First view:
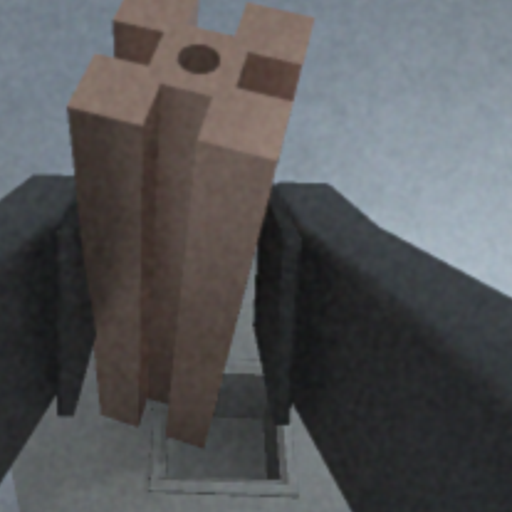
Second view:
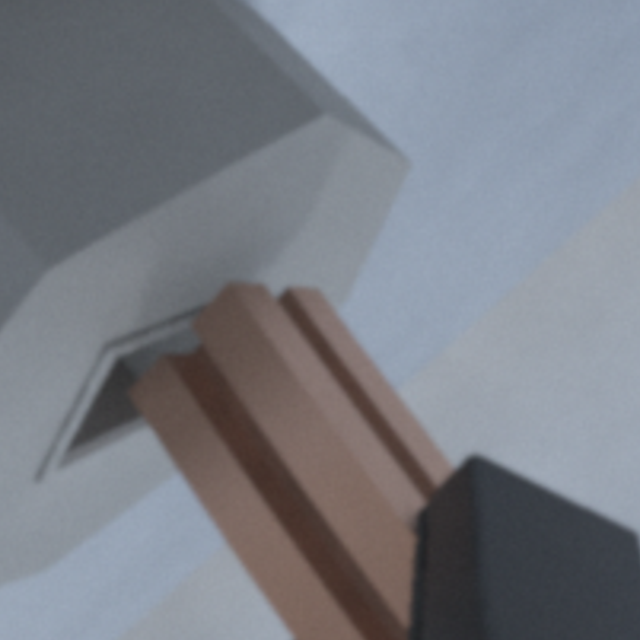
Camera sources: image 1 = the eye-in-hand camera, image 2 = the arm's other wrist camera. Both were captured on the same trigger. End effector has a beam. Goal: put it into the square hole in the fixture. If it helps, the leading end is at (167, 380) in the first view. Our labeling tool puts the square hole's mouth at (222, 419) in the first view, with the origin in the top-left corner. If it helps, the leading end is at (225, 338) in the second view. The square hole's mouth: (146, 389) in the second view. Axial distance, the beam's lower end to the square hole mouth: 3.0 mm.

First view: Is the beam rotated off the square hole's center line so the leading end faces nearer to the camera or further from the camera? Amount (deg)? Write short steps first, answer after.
Leading end at (167, 380)
50 mm back along its center line: (180, 248)
If it were straight, that would be at (170, 206)
The difference has a component of 38.7 px nearer to the camera
At about 5.39 px/mm, that's 38.7 / 5.39 = 7.2 mm
Its back end leans asin(7.2 / 50) = 8° that way, so its leading end points further from the camera
Answer: further, 8 degrees
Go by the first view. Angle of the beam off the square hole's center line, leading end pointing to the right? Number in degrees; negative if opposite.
-2
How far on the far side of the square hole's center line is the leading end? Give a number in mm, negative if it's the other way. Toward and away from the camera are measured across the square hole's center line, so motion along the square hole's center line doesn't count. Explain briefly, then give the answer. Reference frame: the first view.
The first view: leading end at (167, 380), square hole at (222, 419)
The second view: leading end at (225, 338), square hole at (146, 389)
Let g be the gap along the axis, d the offset away from the first view's camera, and s the offset to the right in the first view
s ≈ -10.9 mm
In the first view it looks 5.2 mm out along the axis: 0.45 g + 0.89 d + 0.07 s = 5.2
In the second view it looks 1.8 mm out along the axis: 0.95 g + 0.23 d + 0.21 s = 1.8
Solving: g = 3.1 mm, d = 5.2 mm
Answer: 5.2
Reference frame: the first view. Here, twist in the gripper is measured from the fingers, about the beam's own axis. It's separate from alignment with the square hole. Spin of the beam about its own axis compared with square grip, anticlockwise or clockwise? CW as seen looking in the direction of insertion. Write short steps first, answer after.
Across its leading end, its midline runs from (118, 365) to (217, 396)
Square in the fingers, that would run from (115, 378) to (219, 383)
So it's rolled about 15° clockwise
Answer: clockwise
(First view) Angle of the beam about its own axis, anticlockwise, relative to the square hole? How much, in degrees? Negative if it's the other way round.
-15
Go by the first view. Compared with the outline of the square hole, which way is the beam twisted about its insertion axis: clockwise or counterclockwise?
It's twisted clockwise.
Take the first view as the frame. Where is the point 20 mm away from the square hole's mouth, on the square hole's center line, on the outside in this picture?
(229, 364)
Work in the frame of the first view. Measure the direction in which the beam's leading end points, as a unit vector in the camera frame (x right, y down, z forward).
[-0.04, 0.63, 0.78]
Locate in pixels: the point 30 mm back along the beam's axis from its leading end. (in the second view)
(364, 533)
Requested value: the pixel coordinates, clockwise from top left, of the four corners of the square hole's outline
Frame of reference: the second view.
(119, 360), (231, 314), (168, 412), (62, 465)
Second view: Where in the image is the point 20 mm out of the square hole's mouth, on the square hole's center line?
(249, 505)
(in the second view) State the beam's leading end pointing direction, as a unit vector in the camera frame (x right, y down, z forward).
[-0.61, -0.75, 0.25]
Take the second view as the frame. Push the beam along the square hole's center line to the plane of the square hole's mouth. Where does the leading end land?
(210, 321)
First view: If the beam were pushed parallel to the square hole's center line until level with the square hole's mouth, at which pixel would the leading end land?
(167, 388)
